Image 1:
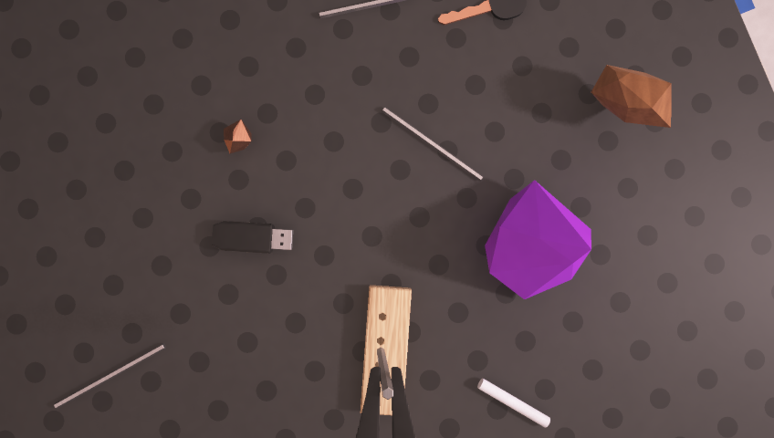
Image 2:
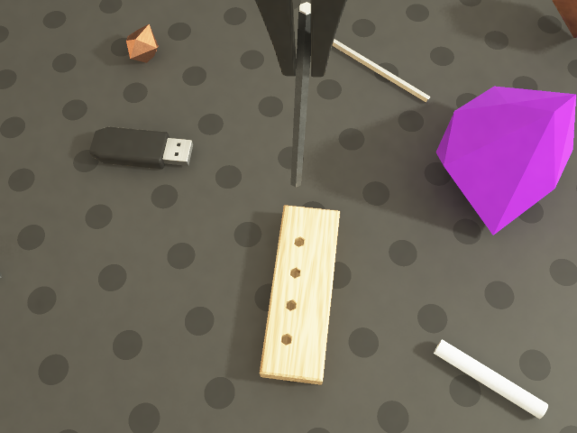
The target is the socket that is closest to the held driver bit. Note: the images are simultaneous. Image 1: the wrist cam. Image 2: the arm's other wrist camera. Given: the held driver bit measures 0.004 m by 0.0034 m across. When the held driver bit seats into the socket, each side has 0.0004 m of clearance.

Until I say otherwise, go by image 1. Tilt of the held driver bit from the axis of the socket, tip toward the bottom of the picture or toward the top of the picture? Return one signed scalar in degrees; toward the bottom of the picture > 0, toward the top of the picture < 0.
4

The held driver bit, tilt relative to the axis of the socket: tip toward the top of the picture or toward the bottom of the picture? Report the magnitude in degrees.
4 degrees down

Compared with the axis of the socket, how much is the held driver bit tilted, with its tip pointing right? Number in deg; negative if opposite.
-2

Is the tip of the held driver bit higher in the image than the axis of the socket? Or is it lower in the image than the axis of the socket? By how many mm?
4 mm lower

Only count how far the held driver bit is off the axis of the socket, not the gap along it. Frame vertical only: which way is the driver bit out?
Toward the bottom

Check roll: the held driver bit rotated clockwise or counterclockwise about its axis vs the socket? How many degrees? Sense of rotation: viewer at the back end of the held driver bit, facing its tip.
Can't tell exactly from this view: probably between 8 degrees clockwise and 20 degrees counterclockwise. I'd look again from closer, or from another side.
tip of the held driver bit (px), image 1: (380, 351)
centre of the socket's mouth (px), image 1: (382, 316)
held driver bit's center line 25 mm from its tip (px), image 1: (382, 362)
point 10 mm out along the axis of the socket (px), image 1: (382, 320)
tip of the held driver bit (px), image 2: (295, 182)
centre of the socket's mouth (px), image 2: (299, 241)
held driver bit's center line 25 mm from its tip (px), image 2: (298, 138)
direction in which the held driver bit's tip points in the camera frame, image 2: [-0.02, 0.47, 0.88]
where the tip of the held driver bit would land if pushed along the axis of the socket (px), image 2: (297, 251)
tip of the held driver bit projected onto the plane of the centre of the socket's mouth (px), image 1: (381, 324)

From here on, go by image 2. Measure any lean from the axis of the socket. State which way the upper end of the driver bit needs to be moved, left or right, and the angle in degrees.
Left, 2 degrees

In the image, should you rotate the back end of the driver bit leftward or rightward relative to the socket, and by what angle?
Leftward, 2°
